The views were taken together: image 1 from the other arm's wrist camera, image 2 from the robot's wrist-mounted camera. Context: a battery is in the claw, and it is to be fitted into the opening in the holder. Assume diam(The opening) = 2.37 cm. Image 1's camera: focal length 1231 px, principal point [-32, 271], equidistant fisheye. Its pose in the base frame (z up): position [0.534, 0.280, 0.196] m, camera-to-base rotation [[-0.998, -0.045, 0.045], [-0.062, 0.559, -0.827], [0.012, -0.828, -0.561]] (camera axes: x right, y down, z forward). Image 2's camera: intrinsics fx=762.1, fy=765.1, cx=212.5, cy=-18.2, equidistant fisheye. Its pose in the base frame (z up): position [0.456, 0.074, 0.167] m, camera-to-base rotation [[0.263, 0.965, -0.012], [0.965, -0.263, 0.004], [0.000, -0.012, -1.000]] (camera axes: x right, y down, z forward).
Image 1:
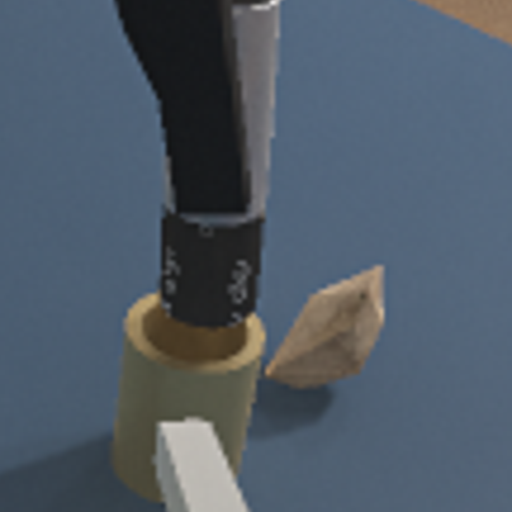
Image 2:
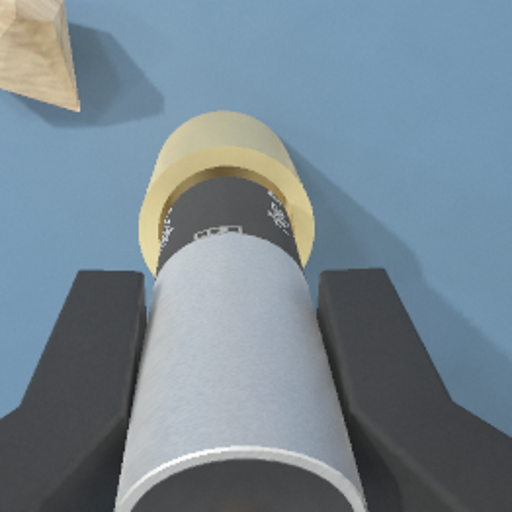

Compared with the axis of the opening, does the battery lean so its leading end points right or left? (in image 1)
Right
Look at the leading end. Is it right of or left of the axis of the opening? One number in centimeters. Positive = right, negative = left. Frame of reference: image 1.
0.2
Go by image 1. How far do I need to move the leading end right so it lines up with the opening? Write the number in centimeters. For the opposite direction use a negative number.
-0.2
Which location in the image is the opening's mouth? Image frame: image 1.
[195, 329]
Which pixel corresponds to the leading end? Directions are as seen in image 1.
[207, 301]
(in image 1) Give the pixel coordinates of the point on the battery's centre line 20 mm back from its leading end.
[213, 220]
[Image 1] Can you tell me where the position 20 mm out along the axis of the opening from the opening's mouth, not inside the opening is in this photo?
[206, 251]
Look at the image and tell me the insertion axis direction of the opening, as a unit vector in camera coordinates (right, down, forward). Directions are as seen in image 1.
[-0.01, 0.83, 0.56]
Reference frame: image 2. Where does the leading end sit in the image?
[227, 236]
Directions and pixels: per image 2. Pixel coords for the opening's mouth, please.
[226, 231]
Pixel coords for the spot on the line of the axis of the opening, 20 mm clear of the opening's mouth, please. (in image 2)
[228, 272]
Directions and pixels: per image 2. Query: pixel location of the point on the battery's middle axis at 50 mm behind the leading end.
[235, 411]
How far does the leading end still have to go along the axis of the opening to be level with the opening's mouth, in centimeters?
0.8 cm
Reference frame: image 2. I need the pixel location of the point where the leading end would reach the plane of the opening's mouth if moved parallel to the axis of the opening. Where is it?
[226, 222]
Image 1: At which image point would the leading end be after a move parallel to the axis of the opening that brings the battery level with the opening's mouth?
[203, 330]
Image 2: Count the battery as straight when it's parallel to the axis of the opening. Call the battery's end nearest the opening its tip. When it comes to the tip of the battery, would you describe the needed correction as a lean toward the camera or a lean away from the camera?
Away
